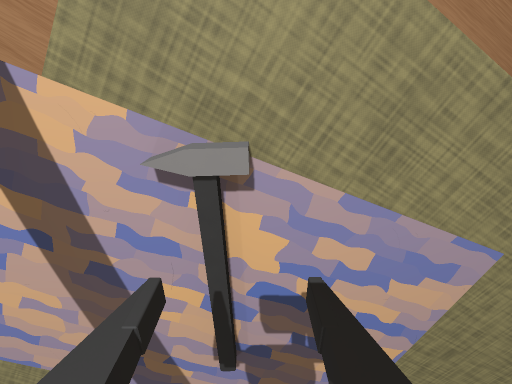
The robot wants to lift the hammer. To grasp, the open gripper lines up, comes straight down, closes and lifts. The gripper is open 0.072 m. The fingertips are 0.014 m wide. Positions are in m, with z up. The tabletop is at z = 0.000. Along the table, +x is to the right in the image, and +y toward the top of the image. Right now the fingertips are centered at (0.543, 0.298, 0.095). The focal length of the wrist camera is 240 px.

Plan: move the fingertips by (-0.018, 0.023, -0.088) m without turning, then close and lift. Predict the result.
It's held firmly, and lifts cleanly.

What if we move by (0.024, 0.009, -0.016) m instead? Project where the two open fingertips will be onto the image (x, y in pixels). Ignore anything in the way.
(214, 254) and (345, 253)

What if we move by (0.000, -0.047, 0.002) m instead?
(175, 353) and (300, 352)

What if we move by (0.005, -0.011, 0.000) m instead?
(177, 305) and (314, 304)

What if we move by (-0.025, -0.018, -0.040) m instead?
(152, 265) and (257, 264)

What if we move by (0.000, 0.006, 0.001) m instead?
(161, 282) and (308, 281)

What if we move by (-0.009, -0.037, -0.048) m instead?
(182, 277) and (278, 277)

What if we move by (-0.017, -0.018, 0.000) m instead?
(137, 315) and (271, 315)
